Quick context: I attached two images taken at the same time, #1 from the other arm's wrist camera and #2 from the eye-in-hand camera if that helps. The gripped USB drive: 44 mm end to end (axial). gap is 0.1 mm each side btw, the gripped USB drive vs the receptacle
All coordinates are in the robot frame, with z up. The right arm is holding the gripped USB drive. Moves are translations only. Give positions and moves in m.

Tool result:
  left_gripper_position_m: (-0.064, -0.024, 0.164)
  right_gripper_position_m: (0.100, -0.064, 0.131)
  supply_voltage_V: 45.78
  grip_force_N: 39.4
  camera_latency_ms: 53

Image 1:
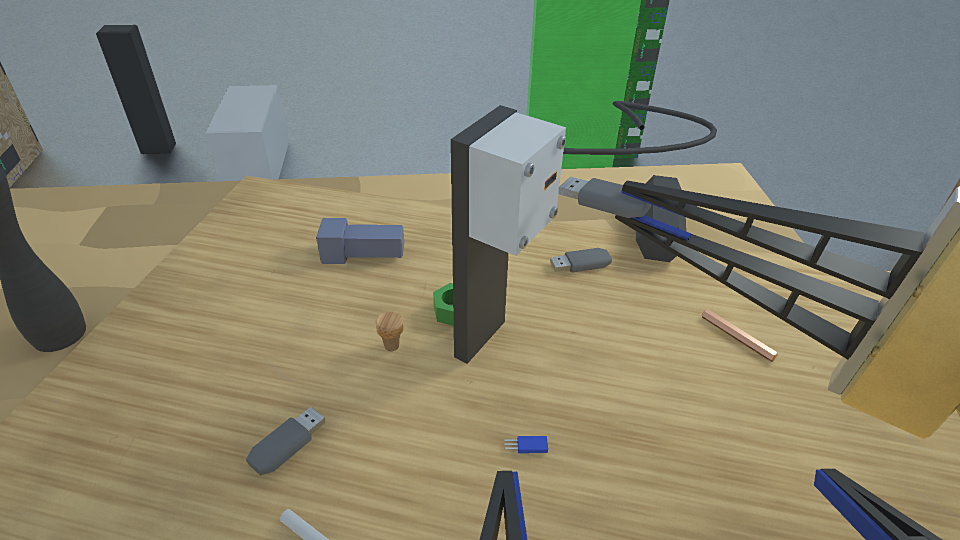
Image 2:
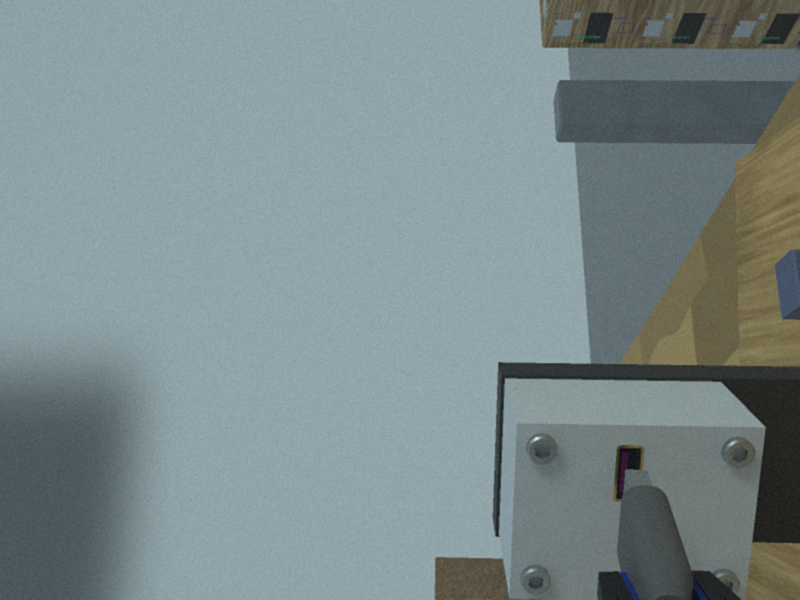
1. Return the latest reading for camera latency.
53 ms
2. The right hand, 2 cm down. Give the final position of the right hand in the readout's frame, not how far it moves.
(0.100, -0.064, 0.111)
